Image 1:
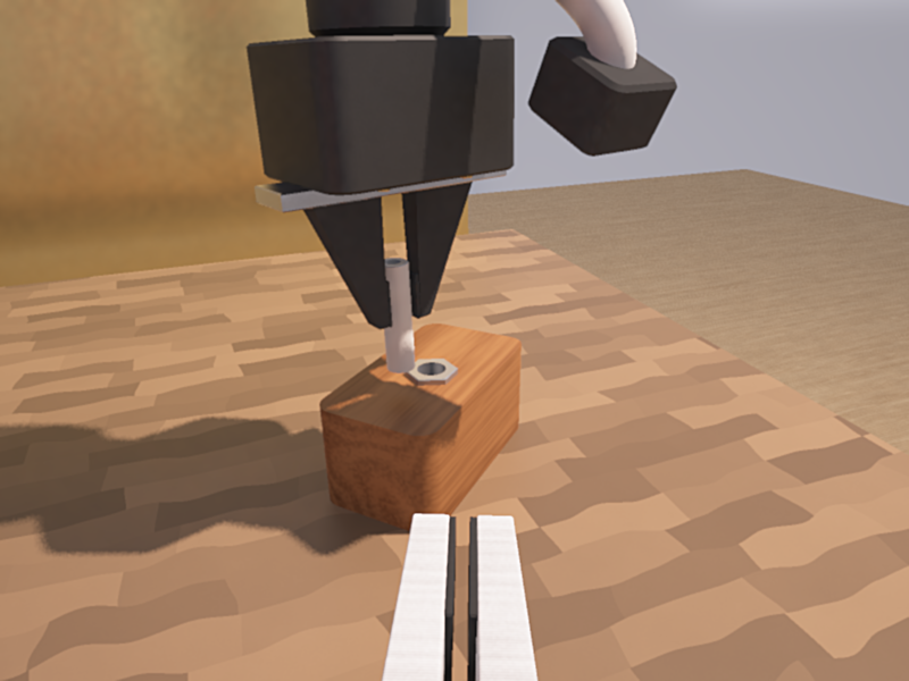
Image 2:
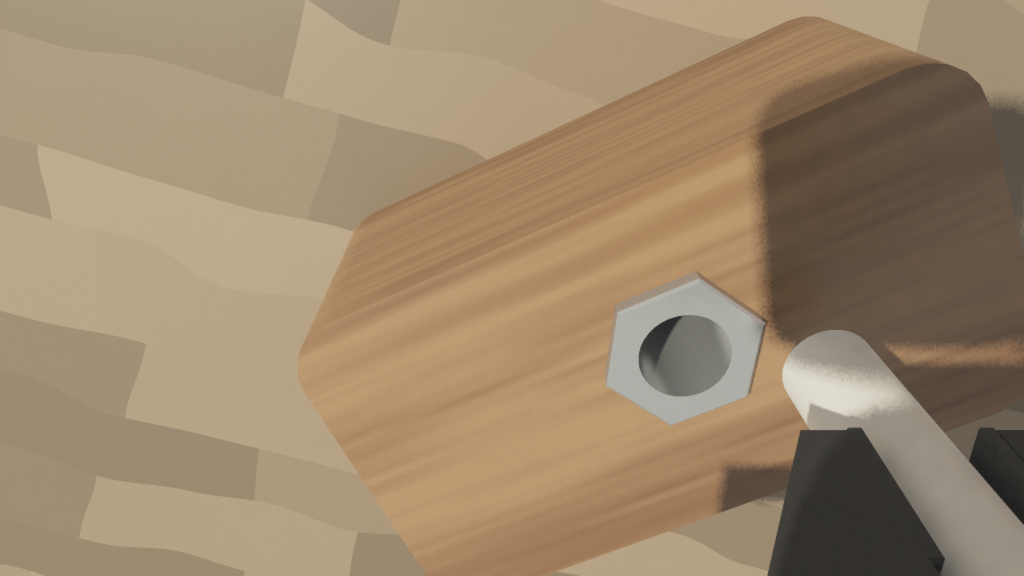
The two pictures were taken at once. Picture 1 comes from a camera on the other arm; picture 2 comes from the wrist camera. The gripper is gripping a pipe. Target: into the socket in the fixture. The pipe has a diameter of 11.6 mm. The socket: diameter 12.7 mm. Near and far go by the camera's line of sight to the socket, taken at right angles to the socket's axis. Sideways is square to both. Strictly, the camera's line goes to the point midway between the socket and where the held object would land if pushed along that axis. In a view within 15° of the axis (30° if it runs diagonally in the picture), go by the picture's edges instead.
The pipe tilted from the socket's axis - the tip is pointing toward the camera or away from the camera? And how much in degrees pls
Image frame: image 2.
1° toward
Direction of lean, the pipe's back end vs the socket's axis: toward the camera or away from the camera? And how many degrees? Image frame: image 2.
1° away
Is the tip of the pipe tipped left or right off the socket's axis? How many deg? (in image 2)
1° left
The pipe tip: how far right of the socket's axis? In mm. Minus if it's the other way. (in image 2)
15
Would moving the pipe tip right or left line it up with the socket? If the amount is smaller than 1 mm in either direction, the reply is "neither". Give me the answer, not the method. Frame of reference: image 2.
Left
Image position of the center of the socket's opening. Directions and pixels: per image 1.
(431, 368)
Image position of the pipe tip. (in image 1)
(401, 366)
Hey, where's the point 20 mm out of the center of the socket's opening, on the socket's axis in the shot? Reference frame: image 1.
(430, 326)
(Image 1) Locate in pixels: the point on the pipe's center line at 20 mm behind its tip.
(397, 322)
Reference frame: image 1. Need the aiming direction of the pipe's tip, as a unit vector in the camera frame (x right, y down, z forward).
[0.03, 0.91, 0.42]
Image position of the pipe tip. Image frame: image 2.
(827, 370)
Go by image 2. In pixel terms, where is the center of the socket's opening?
(685, 356)
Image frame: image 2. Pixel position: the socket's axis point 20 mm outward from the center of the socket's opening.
(718, 441)
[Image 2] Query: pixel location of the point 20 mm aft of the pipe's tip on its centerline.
(897, 465)
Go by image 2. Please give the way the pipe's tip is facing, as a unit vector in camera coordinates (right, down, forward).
[-0.02, -0.43, 0.90]
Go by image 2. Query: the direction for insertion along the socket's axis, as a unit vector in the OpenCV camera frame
[0.00, -0.42, 0.91]
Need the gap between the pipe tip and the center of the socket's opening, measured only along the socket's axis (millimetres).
7
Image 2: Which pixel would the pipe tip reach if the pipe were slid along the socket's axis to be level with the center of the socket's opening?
(809, 343)
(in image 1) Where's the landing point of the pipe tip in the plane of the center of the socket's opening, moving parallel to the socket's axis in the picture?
(401, 381)
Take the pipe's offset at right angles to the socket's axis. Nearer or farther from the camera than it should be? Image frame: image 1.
nearer
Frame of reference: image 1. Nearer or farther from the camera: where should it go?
farther
